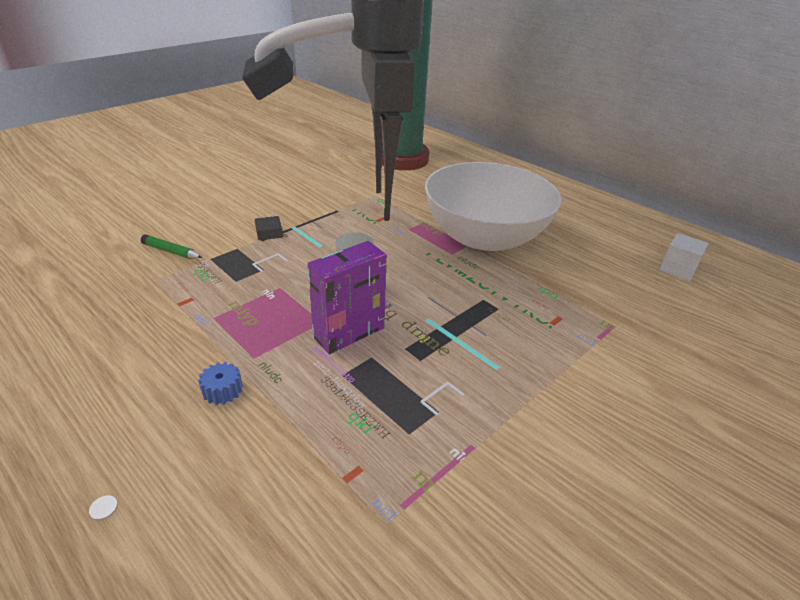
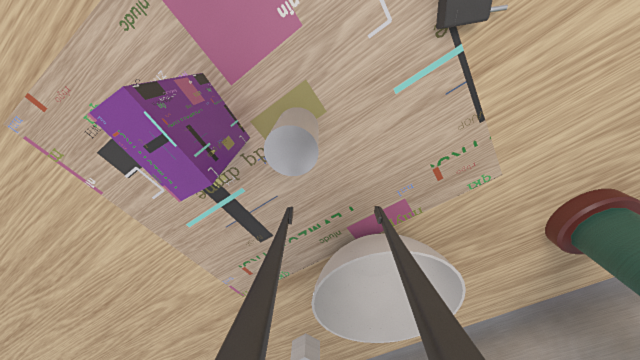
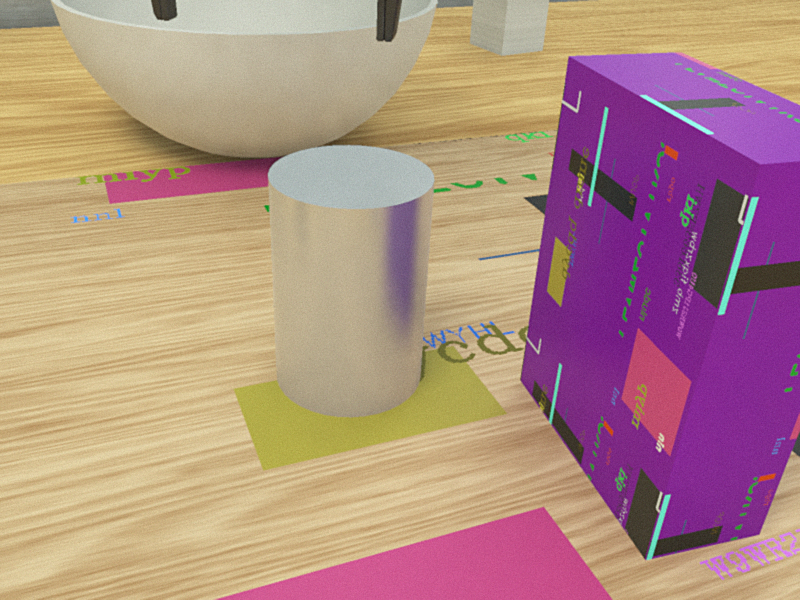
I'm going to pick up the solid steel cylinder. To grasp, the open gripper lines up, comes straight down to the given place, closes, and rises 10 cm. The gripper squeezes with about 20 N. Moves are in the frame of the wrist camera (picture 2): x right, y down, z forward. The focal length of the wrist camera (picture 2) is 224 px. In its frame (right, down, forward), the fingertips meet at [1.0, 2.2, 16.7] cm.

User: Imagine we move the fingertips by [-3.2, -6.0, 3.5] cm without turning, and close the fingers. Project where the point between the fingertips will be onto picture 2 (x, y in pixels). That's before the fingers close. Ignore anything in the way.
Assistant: [296, 137]

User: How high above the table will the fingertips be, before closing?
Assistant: 2.7 cm

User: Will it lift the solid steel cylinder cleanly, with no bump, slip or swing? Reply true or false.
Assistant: true

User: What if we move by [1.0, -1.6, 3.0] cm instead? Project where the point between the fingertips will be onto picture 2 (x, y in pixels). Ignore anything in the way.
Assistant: [342, 186]

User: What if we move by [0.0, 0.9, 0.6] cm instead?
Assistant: [333, 219]

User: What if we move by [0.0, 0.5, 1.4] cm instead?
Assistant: [332, 212]

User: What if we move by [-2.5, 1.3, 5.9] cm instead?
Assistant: [304, 214]

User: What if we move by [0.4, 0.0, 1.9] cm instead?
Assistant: [336, 206]

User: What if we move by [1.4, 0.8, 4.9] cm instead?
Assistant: [344, 210]

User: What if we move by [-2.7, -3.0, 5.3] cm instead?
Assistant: [303, 171]

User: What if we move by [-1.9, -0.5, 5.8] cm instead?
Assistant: [311, 196]
